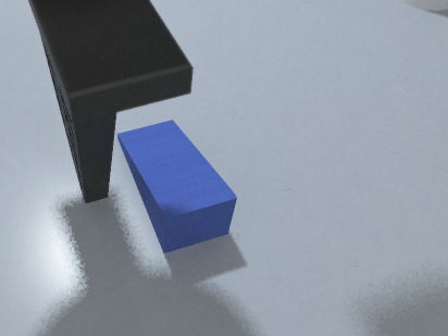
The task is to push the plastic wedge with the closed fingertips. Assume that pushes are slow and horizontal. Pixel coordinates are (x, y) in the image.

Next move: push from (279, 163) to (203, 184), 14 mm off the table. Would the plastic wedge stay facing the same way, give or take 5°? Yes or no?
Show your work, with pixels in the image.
In the image, it goes mostly left.
The center of mass is at (176, 184). Projected to the push's height, it's at (176, 174).
The push's line passes below the center of mass.
Pushing left, below the center of mass, turns it clockwise.
Answer: No
